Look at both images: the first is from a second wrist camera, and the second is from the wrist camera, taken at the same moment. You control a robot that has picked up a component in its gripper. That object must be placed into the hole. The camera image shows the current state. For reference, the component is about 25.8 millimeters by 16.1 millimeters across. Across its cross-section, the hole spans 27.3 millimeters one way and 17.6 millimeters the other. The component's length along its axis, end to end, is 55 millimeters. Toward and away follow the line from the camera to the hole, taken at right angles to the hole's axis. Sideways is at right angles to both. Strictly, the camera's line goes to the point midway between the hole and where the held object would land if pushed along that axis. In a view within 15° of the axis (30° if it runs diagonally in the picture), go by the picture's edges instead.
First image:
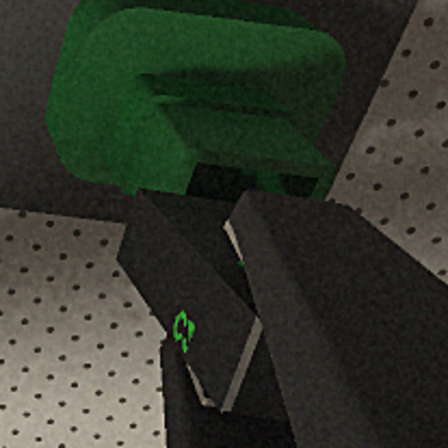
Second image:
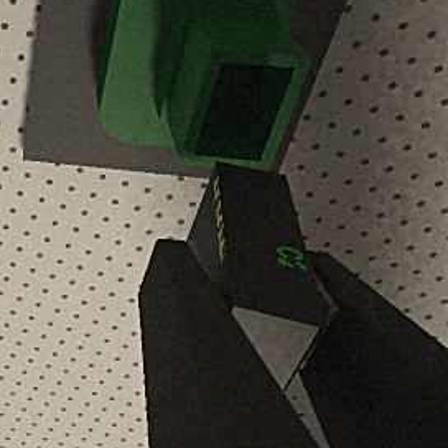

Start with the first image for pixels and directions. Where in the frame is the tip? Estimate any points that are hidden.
(186,232)
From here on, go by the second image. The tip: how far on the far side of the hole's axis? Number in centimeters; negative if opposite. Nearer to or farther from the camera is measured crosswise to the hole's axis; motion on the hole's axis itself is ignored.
1.50
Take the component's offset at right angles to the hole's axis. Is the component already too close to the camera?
No
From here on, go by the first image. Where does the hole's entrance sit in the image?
(243,204)
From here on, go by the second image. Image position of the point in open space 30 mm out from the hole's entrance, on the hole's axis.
(273,172)
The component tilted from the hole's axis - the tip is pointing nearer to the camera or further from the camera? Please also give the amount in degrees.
Further, 5°
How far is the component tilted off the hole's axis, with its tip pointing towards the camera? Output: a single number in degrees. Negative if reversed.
-5
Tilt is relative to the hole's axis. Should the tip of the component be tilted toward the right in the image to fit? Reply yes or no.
no
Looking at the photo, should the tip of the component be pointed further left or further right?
It should be pointed further left.
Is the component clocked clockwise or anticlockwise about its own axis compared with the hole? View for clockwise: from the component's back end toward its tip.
Clockwise
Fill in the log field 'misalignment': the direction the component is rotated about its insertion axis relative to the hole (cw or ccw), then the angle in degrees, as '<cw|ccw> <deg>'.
cw 2
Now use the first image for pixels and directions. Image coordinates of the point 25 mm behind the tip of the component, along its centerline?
(238,287)
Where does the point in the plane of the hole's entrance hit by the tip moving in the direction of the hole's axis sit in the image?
(162,191)
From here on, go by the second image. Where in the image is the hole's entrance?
(241,113)
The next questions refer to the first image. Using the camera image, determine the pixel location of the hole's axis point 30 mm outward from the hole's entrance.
(302,282)
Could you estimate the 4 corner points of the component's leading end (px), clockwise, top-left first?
(139,190), (254,209), (232,272), (119,254)
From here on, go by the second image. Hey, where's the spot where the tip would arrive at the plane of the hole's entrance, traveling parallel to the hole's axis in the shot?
(218,173)
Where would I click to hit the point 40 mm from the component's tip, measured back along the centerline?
(246,310)
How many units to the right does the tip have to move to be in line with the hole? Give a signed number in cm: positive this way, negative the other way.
1.15
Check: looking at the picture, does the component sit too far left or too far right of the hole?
Too far left
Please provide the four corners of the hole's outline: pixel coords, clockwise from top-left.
(221,62), (295,67), (259,161), (193,154)
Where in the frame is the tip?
(232,208)
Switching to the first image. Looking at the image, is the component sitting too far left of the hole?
Yes
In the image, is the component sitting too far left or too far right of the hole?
Left
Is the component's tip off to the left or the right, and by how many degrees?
The left, 7°
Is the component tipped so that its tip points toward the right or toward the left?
Its tip points toward the left.
